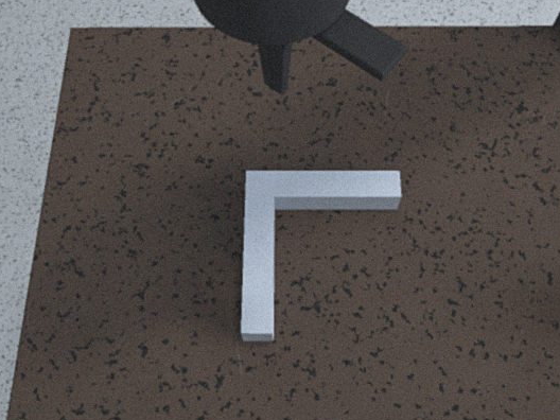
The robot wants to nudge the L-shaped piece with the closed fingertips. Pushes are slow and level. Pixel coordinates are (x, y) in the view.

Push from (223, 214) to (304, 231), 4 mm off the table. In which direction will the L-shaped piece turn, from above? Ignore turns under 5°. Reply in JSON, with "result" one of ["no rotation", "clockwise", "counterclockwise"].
{"result": "no rotation"}
